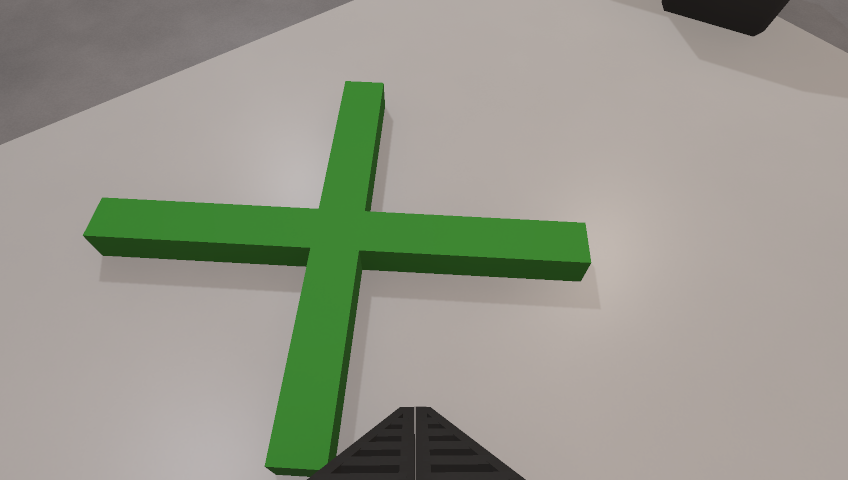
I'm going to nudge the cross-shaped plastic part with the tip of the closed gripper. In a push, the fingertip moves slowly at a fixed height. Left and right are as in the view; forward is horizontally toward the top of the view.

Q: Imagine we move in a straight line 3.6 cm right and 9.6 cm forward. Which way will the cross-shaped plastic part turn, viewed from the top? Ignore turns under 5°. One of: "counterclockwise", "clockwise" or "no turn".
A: counterclockwise
